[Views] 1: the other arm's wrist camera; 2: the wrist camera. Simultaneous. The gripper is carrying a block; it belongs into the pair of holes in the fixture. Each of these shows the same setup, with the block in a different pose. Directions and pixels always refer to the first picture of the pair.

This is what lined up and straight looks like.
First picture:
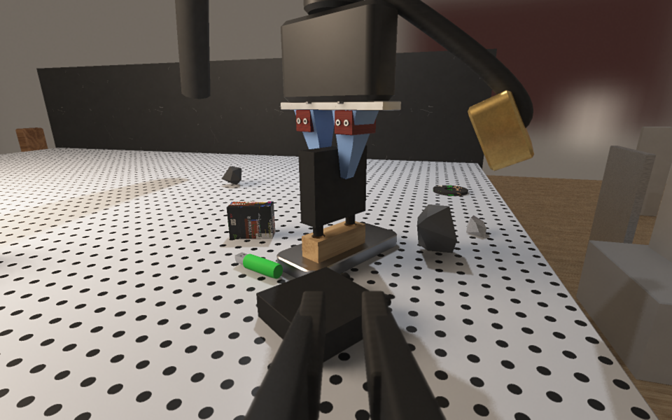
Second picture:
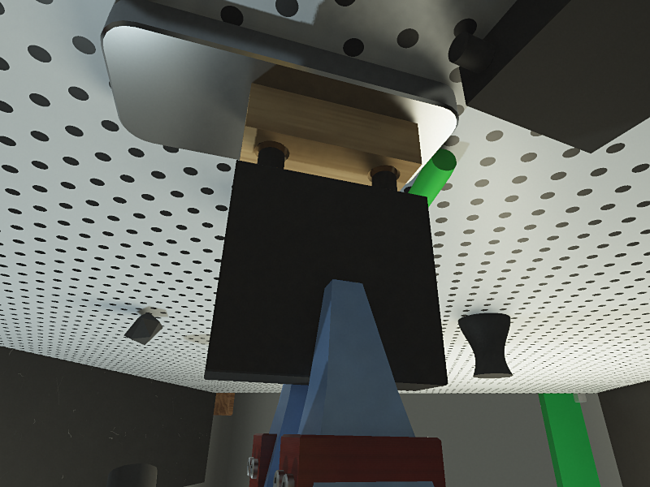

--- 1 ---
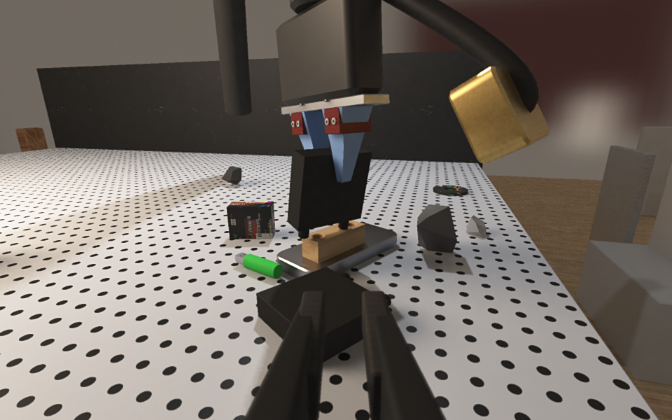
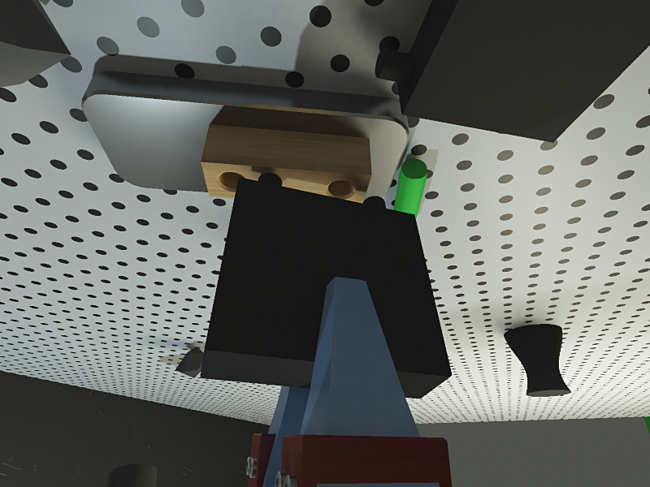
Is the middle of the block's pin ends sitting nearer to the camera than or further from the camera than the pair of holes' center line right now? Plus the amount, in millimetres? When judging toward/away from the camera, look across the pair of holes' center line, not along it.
Nearer, 9.5 mm

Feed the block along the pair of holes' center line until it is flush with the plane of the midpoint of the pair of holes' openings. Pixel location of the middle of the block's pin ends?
(324, 233)

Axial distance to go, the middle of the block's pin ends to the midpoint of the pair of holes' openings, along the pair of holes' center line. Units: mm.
1.7 mm

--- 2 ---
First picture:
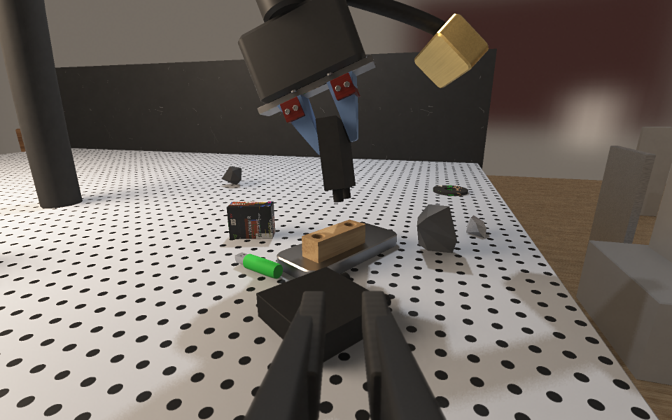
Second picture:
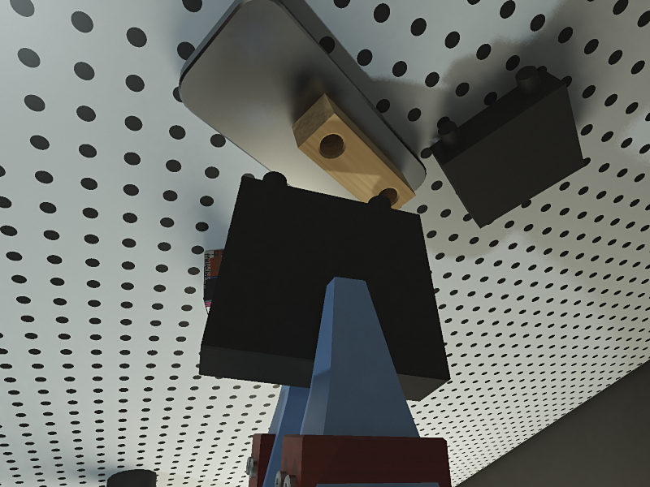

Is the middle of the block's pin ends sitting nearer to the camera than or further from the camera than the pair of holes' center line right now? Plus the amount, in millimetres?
Further, 19.9 mm

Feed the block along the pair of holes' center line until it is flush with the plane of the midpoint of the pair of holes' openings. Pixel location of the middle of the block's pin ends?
(342, 222)

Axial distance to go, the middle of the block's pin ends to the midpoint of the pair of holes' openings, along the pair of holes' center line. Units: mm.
21.0 mm
